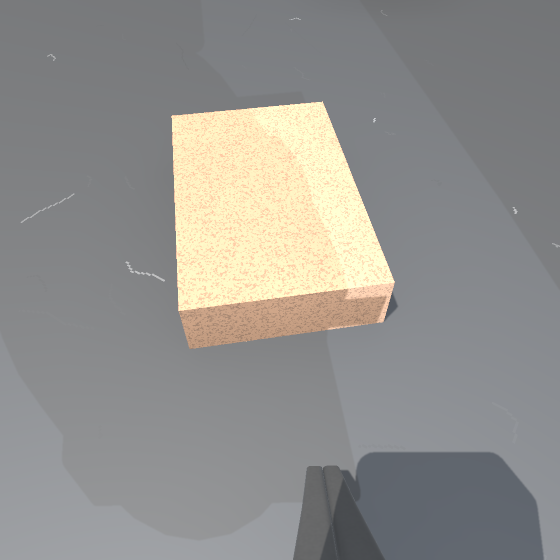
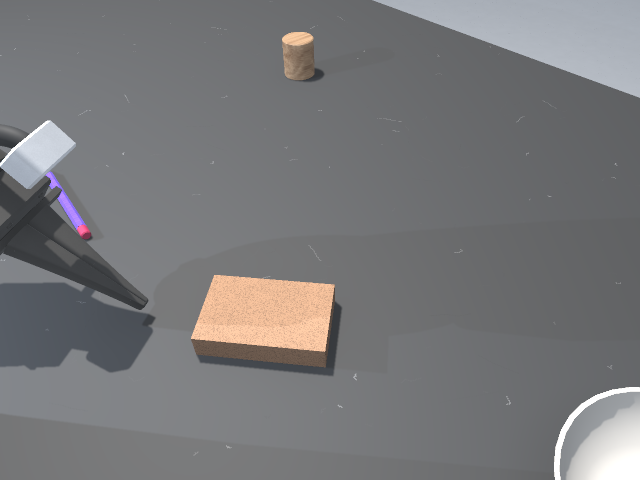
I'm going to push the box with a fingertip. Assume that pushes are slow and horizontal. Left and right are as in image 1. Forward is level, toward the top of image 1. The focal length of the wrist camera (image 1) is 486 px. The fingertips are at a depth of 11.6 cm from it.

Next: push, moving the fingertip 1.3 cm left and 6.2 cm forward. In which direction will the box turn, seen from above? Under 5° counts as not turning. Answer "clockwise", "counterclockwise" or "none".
none

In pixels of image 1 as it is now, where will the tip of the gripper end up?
(271, 280)

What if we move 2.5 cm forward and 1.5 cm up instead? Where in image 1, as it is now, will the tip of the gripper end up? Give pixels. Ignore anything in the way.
(320, 360)

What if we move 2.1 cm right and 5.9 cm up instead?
(490, 355)

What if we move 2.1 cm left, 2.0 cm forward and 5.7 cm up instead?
(215, 265)
